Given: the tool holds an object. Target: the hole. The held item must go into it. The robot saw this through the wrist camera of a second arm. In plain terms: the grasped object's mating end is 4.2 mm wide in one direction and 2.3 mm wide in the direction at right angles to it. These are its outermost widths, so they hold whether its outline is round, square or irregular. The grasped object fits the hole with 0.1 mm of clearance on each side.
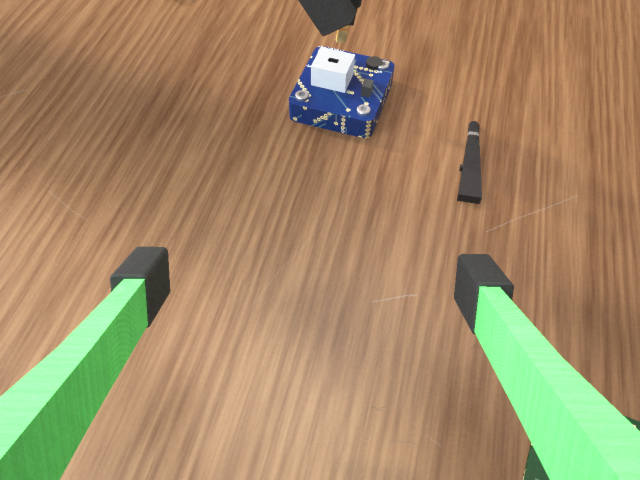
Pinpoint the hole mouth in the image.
(333, 60)

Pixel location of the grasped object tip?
(340, 40)

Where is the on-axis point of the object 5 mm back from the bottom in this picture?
(342, 31)

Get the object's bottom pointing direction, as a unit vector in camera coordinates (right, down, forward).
[-0.13, 0.52, 0.84]

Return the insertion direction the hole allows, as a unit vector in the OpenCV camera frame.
[-0.01, 0.58, 0.82]

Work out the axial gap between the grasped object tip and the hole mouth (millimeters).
10.9

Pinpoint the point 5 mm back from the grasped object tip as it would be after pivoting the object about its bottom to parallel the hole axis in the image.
(341, 30)

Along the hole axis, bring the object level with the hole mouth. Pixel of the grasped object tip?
(339, 61)

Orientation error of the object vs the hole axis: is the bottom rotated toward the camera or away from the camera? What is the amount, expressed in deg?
Can't tell exactly from this view: probably between 3 degrees toward and 27 degrees away. A closer look or another angle would help.

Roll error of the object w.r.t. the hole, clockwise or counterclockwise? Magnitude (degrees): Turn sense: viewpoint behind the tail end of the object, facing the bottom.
Can't tell exactly from this view: probably between 11 degrees counterclockwise and 50 degrees counterclockwise. A closer look or another angle would help.

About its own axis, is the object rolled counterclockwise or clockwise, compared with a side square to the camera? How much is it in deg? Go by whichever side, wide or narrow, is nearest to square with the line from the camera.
Hard to tell from this view: probably between 7 degrees clockwise and 32 degrees counterclockwise. A closer look or another angle would help.

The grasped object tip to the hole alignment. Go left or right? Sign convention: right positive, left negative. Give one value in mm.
-2.8

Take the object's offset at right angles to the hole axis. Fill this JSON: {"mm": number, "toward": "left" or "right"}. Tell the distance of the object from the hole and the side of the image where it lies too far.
{"mm": 2.8, "toward": "right"}
